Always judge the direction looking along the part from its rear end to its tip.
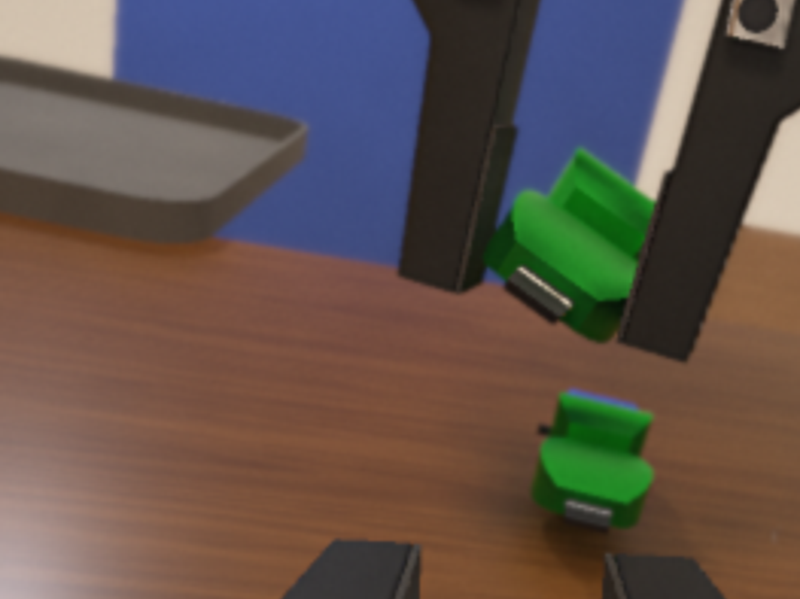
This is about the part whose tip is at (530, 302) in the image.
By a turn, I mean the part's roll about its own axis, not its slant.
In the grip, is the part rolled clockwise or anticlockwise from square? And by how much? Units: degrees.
anticlockwise, 20°

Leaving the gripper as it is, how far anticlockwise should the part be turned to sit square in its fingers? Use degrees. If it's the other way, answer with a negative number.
-20
